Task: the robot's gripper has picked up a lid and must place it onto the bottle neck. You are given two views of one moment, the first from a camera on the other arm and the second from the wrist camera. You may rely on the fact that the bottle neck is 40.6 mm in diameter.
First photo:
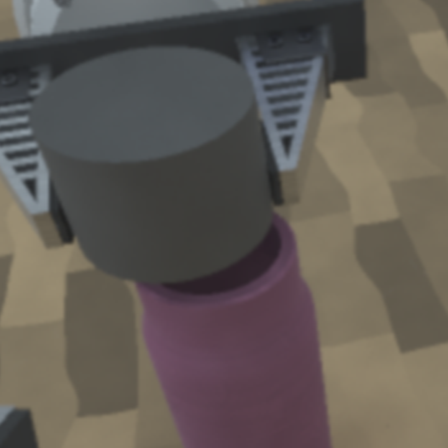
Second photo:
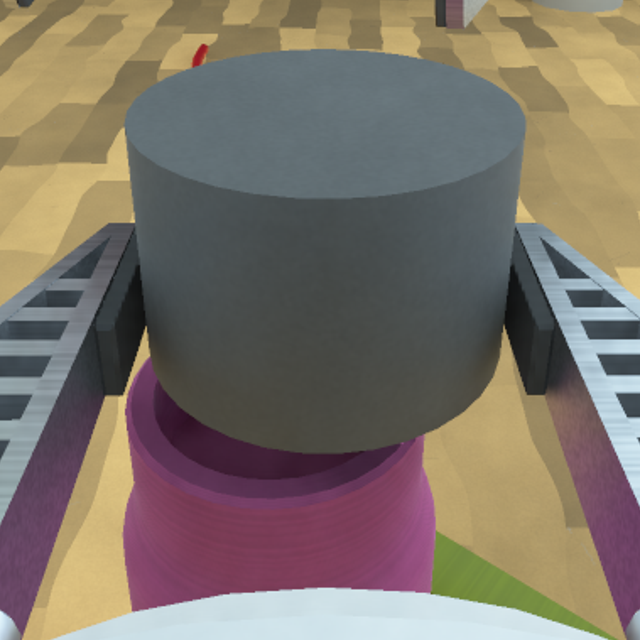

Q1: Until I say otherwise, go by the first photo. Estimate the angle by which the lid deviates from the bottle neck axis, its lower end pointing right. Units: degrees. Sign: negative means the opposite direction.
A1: 0
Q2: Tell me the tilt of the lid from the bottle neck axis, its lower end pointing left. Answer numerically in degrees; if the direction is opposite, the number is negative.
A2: 0
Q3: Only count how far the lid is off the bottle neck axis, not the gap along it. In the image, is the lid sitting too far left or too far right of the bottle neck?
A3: Left
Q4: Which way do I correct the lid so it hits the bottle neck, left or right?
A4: right
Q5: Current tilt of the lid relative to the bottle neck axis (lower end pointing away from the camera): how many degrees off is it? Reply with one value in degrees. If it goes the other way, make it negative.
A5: 0
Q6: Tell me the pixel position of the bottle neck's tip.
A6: (213, 248)
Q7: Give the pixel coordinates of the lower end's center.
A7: (176, 218)
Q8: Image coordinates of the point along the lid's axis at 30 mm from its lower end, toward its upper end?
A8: (144, 102)
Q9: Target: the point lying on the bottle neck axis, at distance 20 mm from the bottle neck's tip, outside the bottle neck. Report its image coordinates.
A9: (196, 179)
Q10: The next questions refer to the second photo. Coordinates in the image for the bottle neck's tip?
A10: (277, 385)
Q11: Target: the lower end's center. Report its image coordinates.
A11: (325, 327)
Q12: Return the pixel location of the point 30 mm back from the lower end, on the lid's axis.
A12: (326, 113)
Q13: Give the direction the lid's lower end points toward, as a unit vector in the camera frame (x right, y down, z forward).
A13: [-0.01, 0.90, 0.43]
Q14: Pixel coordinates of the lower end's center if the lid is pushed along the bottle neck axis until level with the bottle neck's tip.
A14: (325, 388)
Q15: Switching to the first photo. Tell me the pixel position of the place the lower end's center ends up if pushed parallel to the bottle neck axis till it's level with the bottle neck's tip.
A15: (186, 251)
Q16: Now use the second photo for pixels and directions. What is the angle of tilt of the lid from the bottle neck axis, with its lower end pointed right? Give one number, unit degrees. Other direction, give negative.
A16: 0
